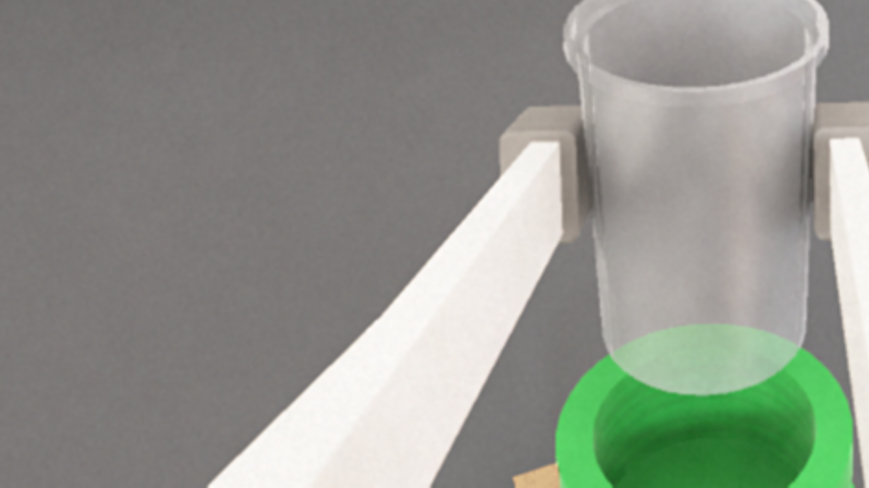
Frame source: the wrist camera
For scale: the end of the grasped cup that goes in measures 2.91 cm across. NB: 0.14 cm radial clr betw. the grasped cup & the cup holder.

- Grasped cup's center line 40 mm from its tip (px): (698, 80)
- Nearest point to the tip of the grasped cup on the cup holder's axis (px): (700, 362)
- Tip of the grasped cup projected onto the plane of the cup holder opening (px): (707, 386)
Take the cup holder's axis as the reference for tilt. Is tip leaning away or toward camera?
toward
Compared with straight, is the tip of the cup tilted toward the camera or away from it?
The tip is tilted 2° toward the camera.
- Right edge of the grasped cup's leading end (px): (805, 317)
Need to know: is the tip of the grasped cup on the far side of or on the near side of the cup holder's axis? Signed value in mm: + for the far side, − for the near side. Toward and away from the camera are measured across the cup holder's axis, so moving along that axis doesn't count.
7.9
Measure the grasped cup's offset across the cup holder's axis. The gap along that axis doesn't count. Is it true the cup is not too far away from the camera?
No
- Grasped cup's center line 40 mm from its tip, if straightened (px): (692, 87)
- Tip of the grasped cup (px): (704, 322)
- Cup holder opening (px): (704, 427)
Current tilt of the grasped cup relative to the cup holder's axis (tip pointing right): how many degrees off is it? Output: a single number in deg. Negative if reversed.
-1
